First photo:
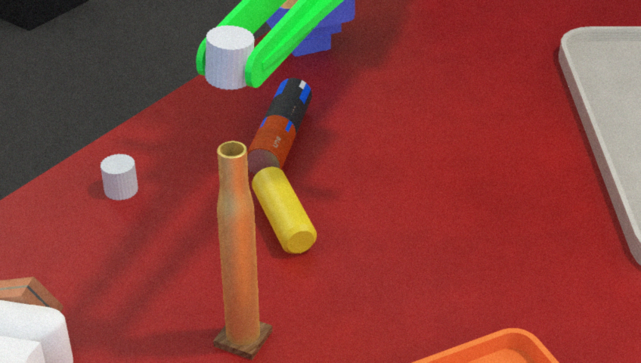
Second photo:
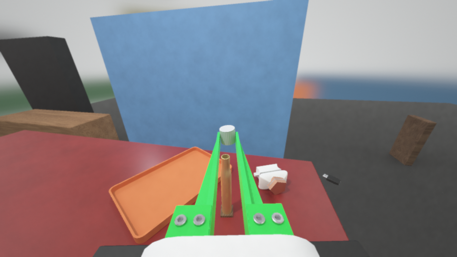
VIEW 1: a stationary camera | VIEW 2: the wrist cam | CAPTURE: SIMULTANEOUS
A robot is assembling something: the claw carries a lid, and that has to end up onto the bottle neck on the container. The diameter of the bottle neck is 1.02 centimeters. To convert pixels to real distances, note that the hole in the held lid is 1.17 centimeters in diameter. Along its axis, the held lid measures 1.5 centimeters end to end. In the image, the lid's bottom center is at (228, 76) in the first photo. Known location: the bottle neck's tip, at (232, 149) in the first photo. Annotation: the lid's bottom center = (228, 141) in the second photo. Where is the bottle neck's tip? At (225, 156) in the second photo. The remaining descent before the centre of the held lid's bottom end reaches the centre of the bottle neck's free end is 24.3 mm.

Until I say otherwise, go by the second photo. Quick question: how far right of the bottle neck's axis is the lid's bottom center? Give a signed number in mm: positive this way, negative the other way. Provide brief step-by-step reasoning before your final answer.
Bottom at (228, 141), bottle neck at (225, 156)
Gap along the axis ≈ 24.3 mm
Pushed straight on, it lands at (228, 160)
Its miss has a component of 3.2 px right
Scale that way ≈ 0.87 px/mm
Offset = 3.2 / 0.87 = 3.7 mm
Final answer: 3.7
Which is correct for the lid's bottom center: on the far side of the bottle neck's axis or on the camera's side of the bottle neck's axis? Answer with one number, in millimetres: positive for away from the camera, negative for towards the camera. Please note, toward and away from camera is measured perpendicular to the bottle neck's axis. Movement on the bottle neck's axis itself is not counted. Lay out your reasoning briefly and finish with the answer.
The second photo: bottom at (228, 141), bottle neck at (225, 156)
The first photo: bottom at (228, 76), bottle neck at (232, 149)
Let g be the gap along the axis, d the offset away from the second photo's camera, and s the offset to the right in the second photo
s ≈ 3.7 mm
In the second photo it looks 15.8 mm out along the axis: 0.83 g + 0.56 d - 0.01 s = 15.8
In the first photo it looks 24.6 mm out along the axis: 0.81 g - 0.51 d + 0.28 s = 24.6
Solving: g = 24.3 mm, d = -7.7 mm
Final answer: -7.7
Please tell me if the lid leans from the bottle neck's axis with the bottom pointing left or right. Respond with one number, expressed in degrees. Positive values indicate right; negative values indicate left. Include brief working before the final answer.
Bottom at (228, 141)
10 mm back along its center line: (227, 133)
If it were straight, that would be at (228, 132)
The difference has a component of 0.8 px left
At about 0.96 px/mm, that's 0.8 / 0.96 = 0.8 mm
Its top leans asin(0.8 / 10) = 5° that way, so its bottom points right
Final answer: 5
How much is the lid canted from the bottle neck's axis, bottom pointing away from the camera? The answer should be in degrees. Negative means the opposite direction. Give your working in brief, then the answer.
If it were straight, the lid would be seen about 61° from end-on
It's seen about 60° from end-on
Its top leans 61 - 60 = 1° towards the camera, so its bottom points away from the camera
Final answer: 1
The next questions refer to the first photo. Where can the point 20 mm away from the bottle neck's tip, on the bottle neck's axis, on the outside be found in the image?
(229, 100)
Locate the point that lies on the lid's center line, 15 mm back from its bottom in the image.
(230, 38)
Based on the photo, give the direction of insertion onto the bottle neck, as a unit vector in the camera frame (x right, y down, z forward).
[0.00, 0.79, 0.61]
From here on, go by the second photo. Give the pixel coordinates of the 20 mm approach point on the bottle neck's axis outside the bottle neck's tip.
(225, 141)
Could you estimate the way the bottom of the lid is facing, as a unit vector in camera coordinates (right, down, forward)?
[0.10, 0.90, 0.43]
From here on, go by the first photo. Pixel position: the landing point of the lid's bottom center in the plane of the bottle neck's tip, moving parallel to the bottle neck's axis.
(232, 135)
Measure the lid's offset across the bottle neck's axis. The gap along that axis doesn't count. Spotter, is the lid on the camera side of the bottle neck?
No
